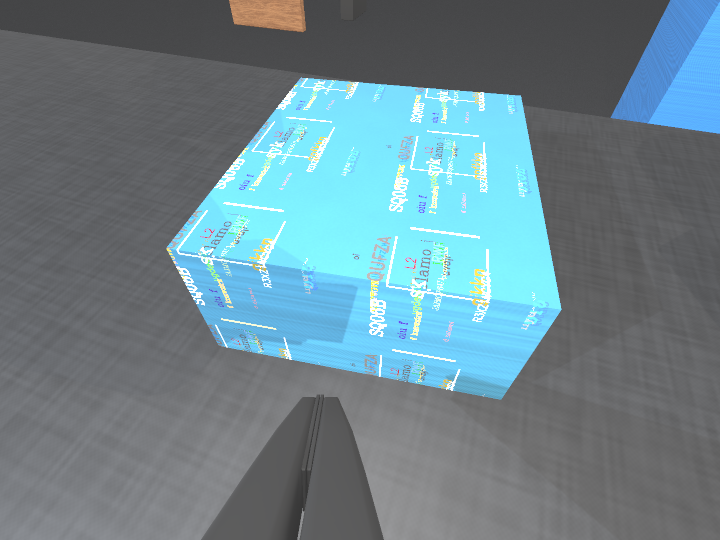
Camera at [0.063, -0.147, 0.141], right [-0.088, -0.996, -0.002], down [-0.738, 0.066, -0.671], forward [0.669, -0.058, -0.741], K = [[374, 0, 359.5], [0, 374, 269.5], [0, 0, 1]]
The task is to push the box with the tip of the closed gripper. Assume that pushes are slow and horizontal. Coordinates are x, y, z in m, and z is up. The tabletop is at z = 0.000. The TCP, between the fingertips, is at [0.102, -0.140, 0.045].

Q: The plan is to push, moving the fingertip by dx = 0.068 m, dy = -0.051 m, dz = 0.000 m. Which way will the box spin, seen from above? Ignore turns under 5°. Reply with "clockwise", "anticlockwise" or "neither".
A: anticlockwise

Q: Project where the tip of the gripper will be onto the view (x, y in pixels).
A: [448, 225]

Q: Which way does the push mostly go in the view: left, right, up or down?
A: up

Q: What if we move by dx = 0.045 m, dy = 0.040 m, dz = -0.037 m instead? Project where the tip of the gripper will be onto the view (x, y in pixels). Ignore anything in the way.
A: [228, 344]

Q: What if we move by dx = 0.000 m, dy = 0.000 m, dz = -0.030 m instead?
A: [328, 447]

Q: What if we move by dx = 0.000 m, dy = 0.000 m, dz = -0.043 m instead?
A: [330, 460]

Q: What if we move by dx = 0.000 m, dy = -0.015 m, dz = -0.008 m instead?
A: [377, 417]

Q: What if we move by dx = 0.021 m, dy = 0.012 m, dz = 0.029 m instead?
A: [259, 277]

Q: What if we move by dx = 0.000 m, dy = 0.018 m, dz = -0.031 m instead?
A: [271, 454]

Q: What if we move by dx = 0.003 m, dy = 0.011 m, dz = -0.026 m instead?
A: [293, 438]

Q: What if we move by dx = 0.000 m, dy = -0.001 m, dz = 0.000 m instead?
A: [323, 410]
